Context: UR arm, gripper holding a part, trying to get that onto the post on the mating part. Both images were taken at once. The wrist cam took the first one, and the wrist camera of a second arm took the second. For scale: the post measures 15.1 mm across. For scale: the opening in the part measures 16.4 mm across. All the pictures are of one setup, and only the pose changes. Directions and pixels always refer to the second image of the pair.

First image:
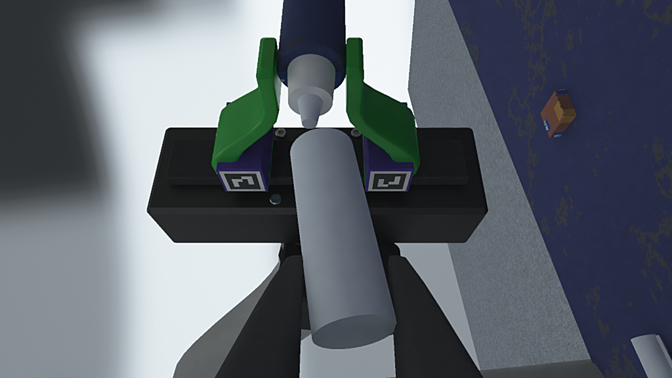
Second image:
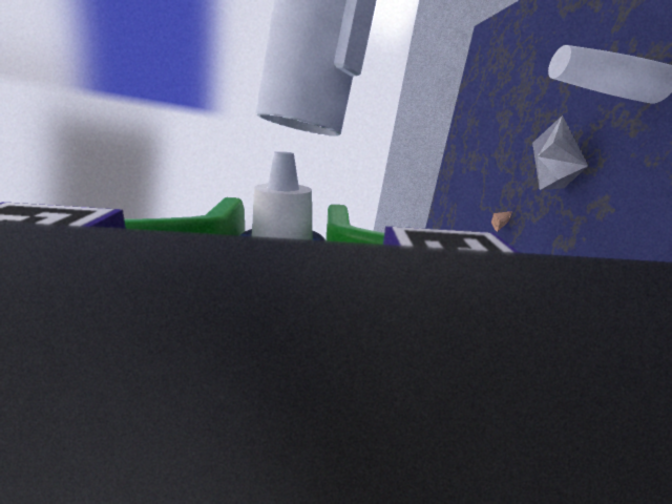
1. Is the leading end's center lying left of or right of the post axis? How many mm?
Right, 3.1 mm
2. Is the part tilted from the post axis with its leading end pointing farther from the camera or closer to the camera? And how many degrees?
Closer, 8°

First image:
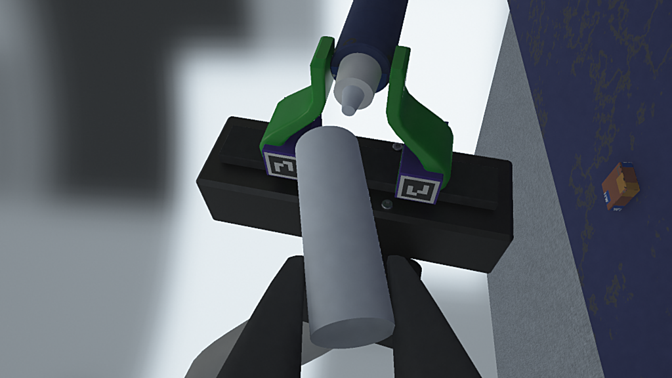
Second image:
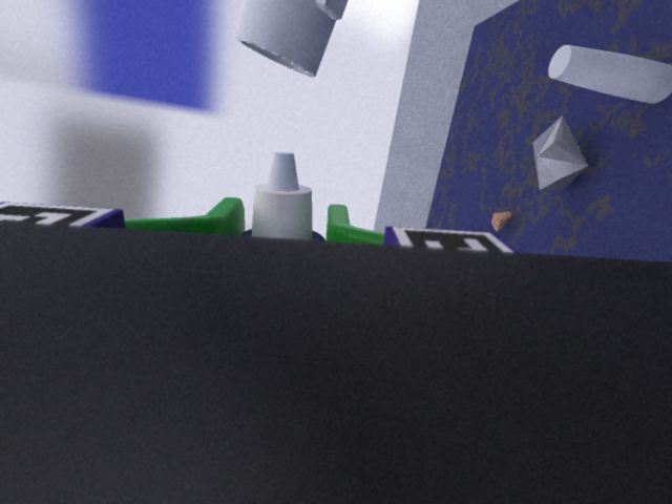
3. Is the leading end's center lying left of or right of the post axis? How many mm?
Left, 2.0 mm

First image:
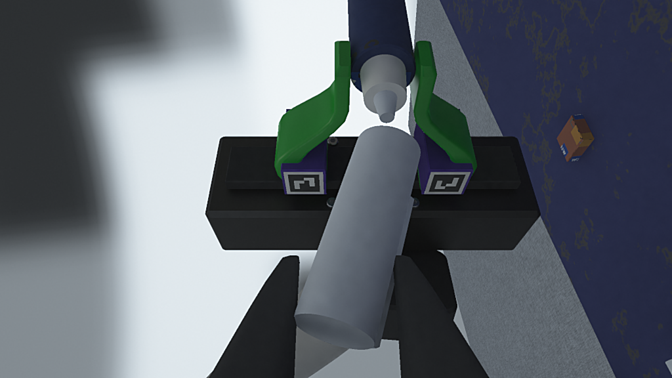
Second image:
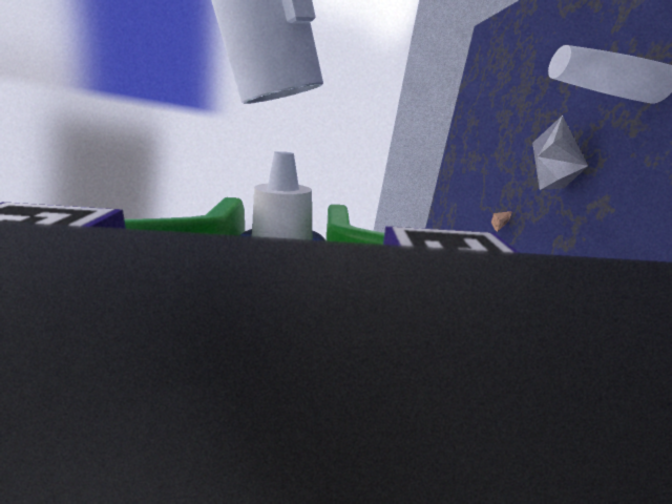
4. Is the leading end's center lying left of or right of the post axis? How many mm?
Left, 0.4 mm

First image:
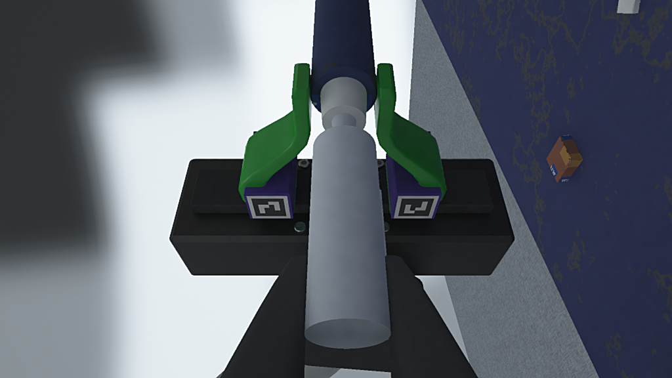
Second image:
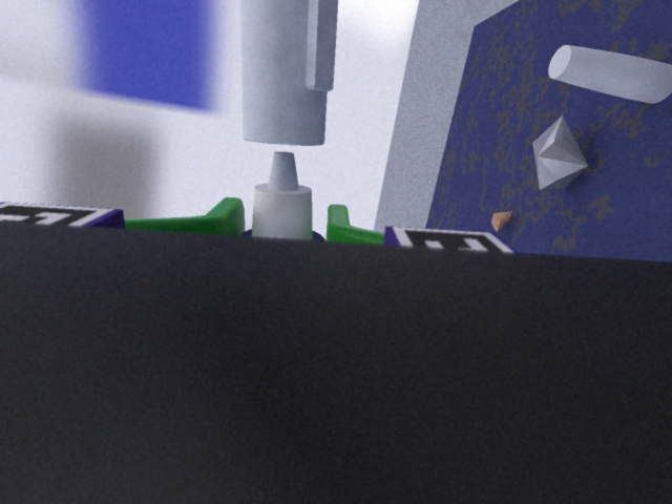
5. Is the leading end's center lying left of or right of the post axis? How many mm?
0.0 mm
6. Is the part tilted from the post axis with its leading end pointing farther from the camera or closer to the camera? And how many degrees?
0°

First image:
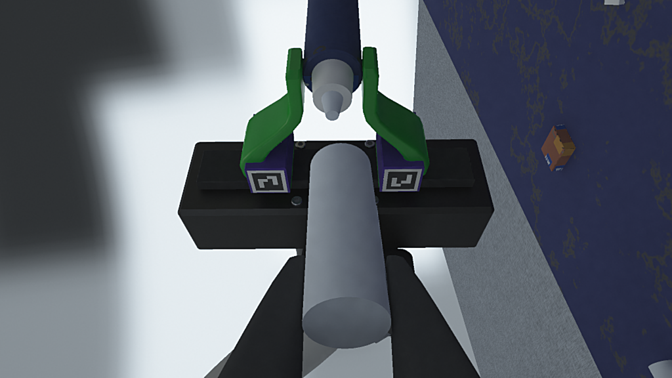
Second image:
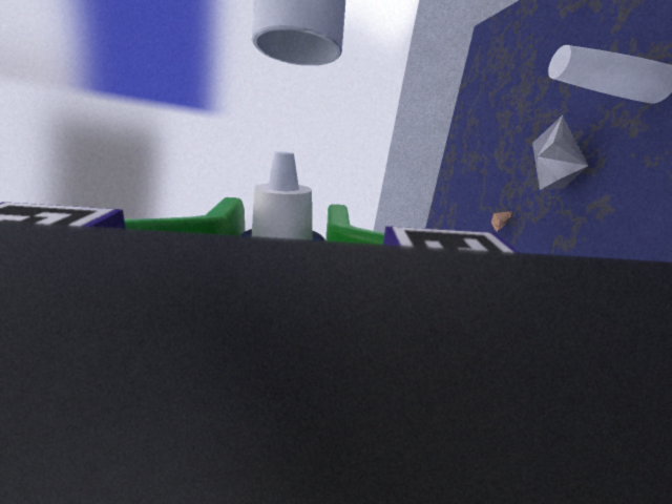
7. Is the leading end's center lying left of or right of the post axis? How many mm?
Right, 2.3 mm
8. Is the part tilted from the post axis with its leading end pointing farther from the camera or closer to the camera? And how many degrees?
Closer, 13°

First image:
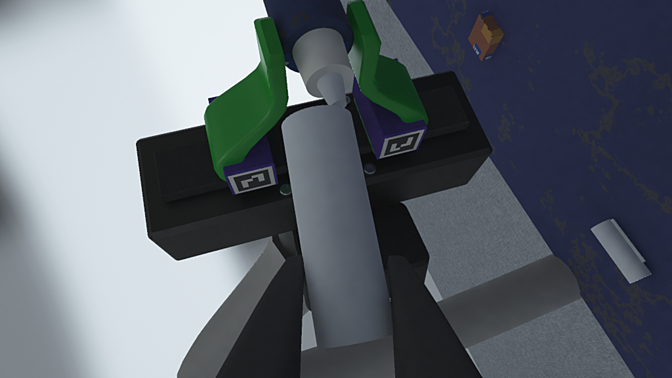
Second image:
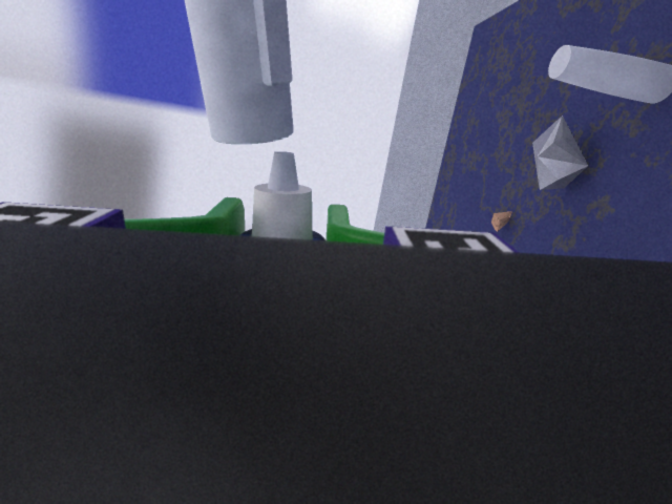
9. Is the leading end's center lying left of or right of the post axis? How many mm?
Left, 6.9 mm
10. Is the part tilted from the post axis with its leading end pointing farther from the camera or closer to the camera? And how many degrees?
Farther, 9°
